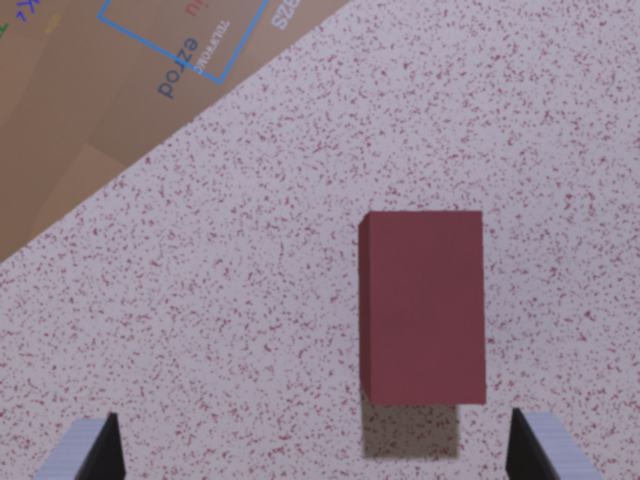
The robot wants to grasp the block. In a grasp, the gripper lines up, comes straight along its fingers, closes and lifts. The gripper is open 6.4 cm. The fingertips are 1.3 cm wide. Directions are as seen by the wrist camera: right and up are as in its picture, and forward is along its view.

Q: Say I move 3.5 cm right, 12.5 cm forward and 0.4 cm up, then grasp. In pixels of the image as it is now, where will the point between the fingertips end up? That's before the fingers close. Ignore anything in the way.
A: [413, 319]

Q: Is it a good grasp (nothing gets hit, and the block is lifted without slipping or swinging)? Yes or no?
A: Yes

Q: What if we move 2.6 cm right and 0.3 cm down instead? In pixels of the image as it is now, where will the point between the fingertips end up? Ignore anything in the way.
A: [470, 458]

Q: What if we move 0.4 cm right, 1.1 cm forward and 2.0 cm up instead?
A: [337, 313]
